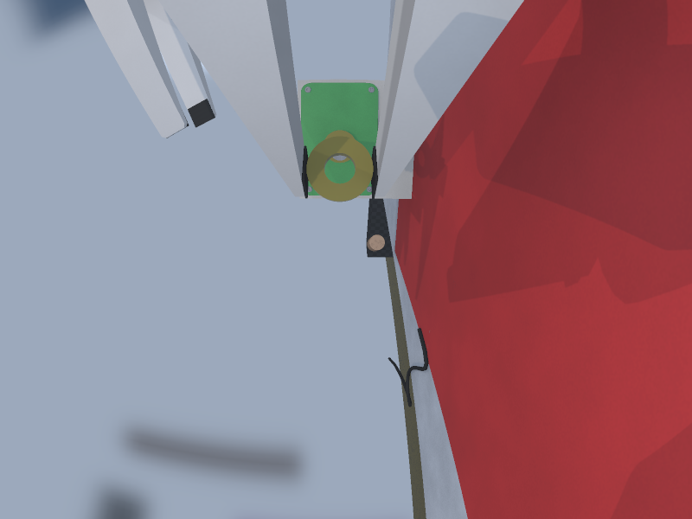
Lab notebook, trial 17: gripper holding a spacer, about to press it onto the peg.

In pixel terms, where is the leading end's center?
(339, 170)
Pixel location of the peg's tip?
(339, 151)
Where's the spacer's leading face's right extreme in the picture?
(371, 170)
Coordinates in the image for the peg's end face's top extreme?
(339, 143)
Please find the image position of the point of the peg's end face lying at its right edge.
(348, 151)
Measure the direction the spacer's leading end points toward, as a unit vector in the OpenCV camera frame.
[-0.02, -0.11, 0.99]
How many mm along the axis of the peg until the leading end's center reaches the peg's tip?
Unclear from nearly end-on: about 62 to 83 mm. A side view would settle it.
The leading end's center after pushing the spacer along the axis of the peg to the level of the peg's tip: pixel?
(339, 153)
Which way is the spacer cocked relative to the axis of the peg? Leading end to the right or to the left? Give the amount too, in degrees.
Can't tell exactly from this view: probably between 20° left and 12° right. I'd look again from closer, or from another side.
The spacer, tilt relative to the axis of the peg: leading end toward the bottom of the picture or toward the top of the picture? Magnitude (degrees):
Unclear from this view: somewhere between 1° down and 33° down. I'd look again from closer, or from another side.
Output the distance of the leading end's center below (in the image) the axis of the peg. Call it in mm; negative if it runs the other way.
1
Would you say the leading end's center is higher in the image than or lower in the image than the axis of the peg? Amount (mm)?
1 mm lower
